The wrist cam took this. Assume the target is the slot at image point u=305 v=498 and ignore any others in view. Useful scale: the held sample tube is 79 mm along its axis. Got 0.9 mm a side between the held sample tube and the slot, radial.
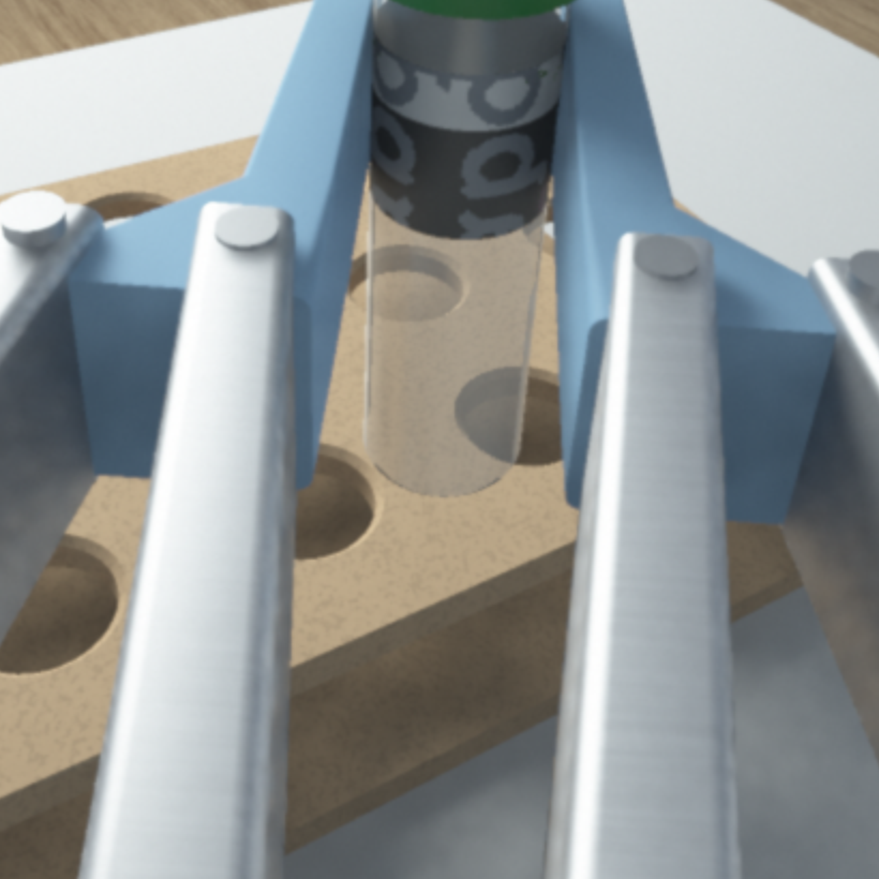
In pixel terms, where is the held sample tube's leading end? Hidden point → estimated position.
[441, 441]
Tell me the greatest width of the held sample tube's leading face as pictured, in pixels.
140 px
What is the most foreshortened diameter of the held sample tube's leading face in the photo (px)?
103 px
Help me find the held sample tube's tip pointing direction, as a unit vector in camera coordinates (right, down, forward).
[-0.05, 0.84, 0.54]
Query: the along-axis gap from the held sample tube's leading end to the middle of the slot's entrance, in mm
31.7 mm
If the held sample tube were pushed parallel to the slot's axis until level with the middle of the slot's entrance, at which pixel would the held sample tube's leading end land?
[427, 614]
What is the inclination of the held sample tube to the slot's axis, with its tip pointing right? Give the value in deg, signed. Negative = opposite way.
1
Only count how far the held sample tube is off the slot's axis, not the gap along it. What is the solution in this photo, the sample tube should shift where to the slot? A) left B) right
A
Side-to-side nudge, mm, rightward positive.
-18.1 mm
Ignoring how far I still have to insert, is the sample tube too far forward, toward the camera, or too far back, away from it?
It's too far forward.
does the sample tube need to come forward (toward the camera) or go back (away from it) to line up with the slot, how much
back, 20.4 mm
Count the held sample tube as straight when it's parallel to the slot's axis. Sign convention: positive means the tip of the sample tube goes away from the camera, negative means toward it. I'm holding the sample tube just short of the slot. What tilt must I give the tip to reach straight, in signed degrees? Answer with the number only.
-2
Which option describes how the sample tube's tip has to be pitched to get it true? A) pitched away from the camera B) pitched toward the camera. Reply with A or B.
B
